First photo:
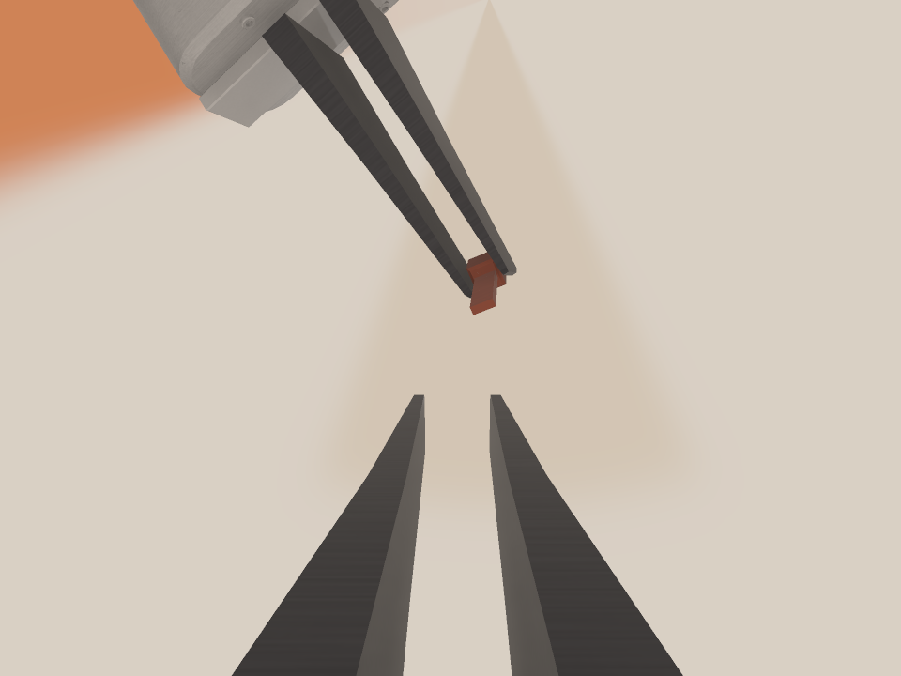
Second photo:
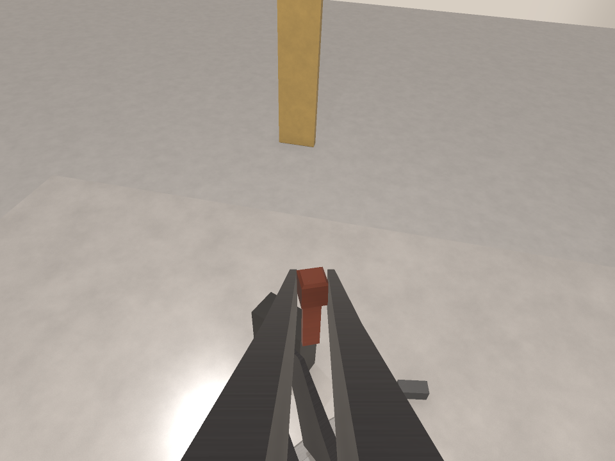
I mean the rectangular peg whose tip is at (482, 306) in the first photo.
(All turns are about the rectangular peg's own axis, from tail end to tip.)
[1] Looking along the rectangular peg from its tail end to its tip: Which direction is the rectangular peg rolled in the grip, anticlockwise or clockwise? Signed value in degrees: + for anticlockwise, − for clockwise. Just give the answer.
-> 13

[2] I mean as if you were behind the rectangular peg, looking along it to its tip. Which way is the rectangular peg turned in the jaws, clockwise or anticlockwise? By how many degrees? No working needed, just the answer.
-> anticlockwise, 13°

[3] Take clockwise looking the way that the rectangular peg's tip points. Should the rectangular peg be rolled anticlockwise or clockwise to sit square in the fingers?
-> clockwise
